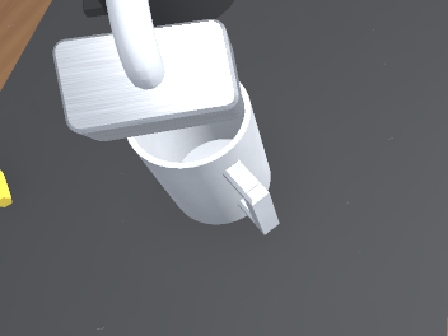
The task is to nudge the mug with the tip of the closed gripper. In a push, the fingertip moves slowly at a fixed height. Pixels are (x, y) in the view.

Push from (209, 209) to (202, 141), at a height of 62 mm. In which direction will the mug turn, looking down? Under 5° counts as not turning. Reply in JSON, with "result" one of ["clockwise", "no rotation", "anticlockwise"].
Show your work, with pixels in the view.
In the view, it goes mostly up.
The center of mass is at (214, 161). Projected to the push's height, it's at (202, 137).
The push's line passes through the center of mass.
Pushing up, through the center of mass, slides it with almost no turn.
Answer: {"result": "no rotation"}
